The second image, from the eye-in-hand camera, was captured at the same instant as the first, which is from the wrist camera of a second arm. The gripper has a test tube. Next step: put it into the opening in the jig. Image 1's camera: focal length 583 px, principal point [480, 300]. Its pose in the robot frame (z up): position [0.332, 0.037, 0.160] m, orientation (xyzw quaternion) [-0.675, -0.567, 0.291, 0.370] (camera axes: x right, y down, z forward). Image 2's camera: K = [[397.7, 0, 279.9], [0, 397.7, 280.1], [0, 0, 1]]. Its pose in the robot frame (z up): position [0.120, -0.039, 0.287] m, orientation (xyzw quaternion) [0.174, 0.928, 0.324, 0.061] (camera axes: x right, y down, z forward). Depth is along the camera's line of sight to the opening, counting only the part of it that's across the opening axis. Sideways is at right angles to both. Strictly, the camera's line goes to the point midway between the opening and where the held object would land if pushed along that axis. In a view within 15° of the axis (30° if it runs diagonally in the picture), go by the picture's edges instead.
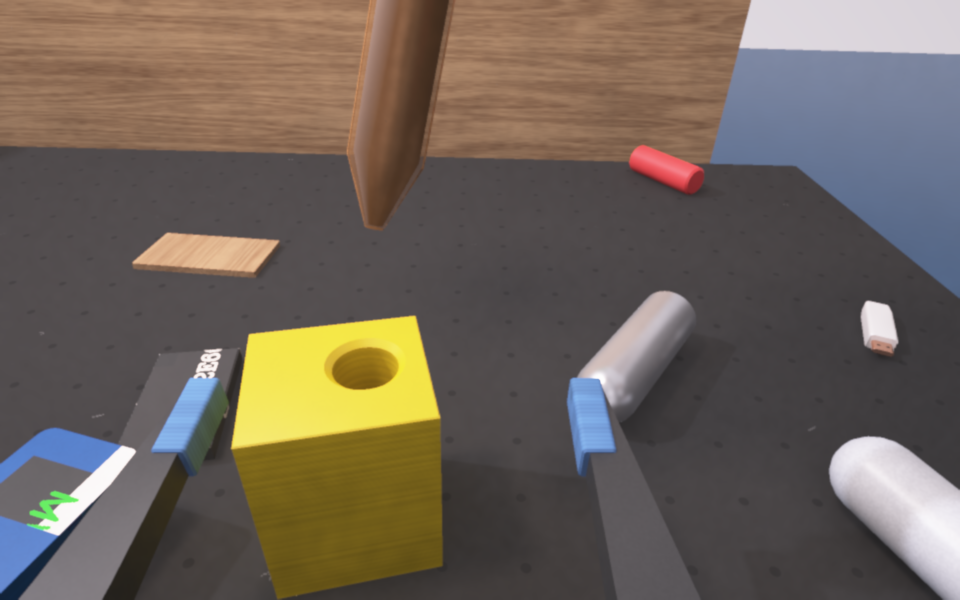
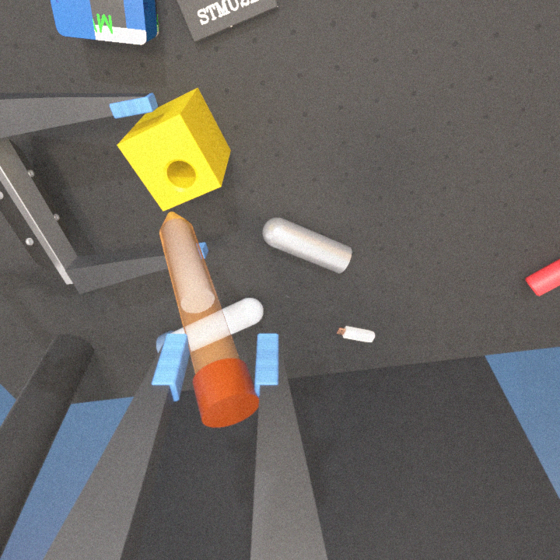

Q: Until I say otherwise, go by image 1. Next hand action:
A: Tilt the test tube's back end 14.5° to the left and 16.6° nearer to the camera, pivoting on its tip. Move the test tube 5 mm to the left. Then guide it straight in.
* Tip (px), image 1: [374, 228]
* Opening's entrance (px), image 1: [365, 362]
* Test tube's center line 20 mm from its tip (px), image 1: [389, 138]
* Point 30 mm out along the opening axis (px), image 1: [354, 263]
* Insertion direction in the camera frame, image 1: [-0.03, 0.83, 0.56]
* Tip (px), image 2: [171, 215]
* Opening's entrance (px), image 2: [180, 176]
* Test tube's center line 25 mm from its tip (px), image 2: [180, 244]
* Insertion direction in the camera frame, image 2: [0.00, -0.62, 0.78]
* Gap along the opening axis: 39 mm
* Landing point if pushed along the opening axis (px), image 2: [185, 183]
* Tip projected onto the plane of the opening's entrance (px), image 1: [385, 360]
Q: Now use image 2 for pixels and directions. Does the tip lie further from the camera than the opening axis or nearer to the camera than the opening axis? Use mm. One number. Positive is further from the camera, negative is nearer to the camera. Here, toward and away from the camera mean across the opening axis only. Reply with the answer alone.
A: 3
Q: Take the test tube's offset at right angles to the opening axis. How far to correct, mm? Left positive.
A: 4 mm
